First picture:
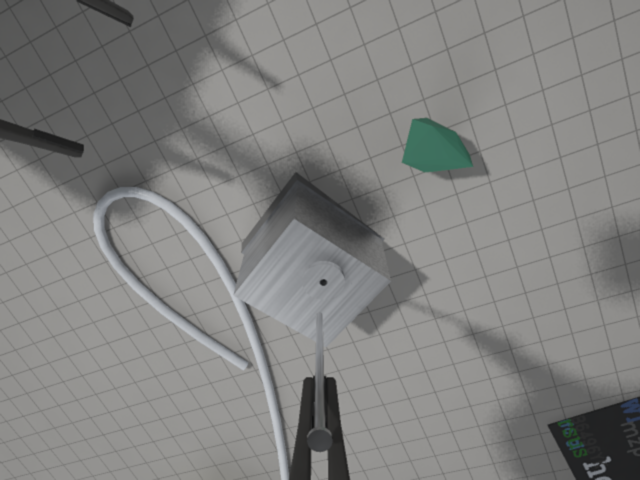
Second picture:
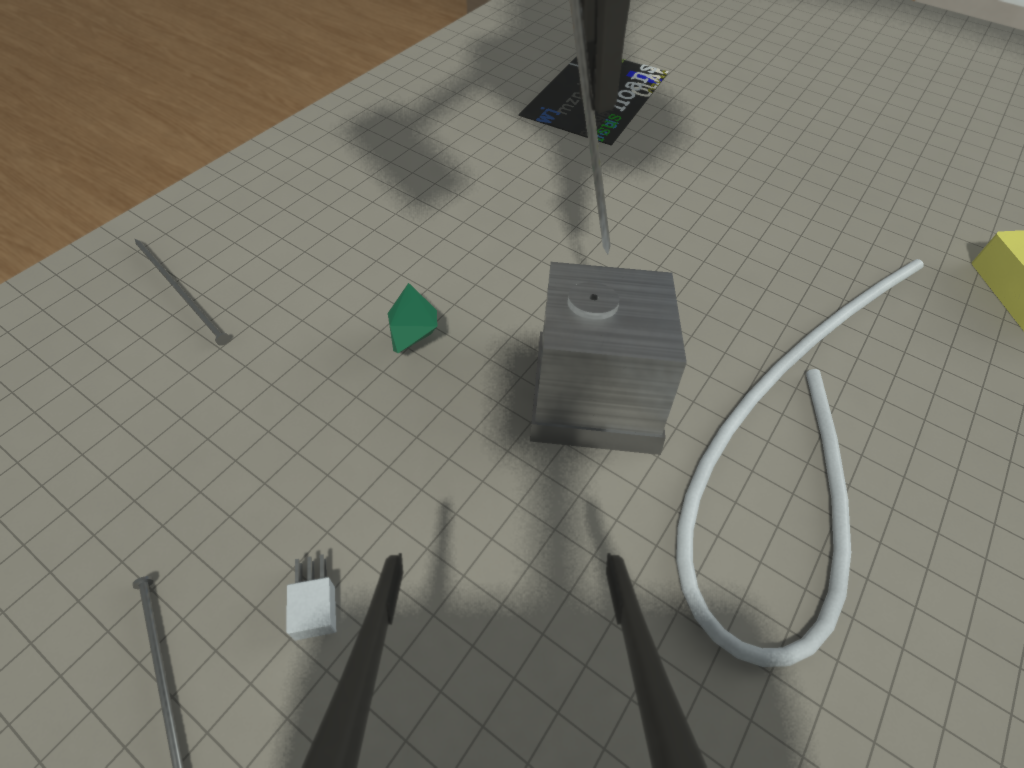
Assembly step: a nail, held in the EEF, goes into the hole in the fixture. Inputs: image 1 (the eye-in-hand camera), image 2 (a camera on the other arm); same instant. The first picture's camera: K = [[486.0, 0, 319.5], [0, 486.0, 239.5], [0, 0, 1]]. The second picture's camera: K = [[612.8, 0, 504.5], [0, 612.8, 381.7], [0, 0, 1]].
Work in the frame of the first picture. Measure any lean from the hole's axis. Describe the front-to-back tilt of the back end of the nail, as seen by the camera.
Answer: Leaning toward the camera

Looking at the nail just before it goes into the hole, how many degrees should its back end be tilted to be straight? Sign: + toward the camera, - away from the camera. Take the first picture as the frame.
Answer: -18°

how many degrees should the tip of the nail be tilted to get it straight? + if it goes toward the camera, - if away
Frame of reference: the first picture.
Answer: +18°

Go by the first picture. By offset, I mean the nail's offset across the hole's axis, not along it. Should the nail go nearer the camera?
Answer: Yes

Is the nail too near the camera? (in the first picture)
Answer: No

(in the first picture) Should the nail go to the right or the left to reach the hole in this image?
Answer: The right
